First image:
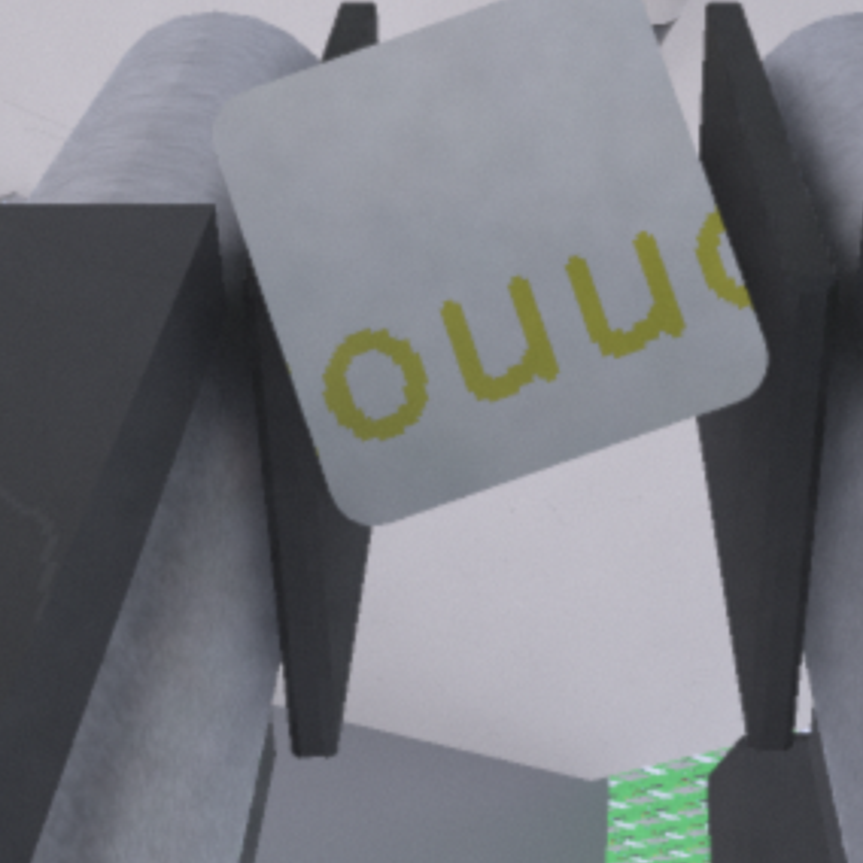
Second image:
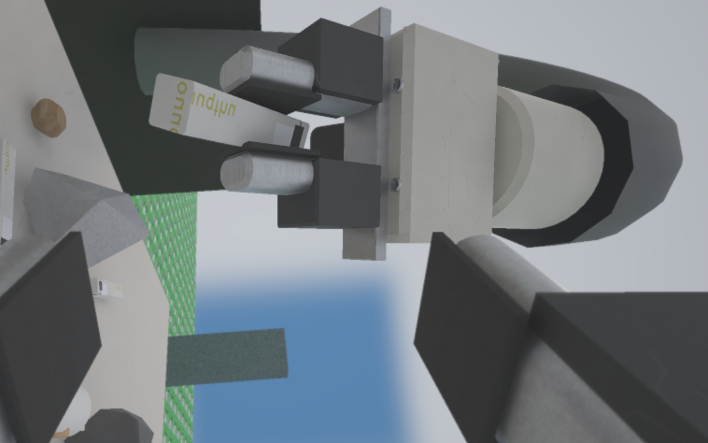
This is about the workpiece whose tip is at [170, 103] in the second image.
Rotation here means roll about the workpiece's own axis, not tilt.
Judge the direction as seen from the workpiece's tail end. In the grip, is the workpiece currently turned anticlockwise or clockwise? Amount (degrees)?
19° anticlockwise

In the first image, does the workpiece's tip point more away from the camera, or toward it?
Away

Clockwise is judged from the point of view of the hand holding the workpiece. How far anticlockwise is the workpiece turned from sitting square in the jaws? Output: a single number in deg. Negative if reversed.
19

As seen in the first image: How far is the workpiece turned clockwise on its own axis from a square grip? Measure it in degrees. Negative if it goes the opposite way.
-19

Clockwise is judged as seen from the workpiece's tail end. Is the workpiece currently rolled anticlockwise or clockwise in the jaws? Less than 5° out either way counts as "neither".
Anticlockwise

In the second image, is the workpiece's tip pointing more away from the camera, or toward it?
Toward
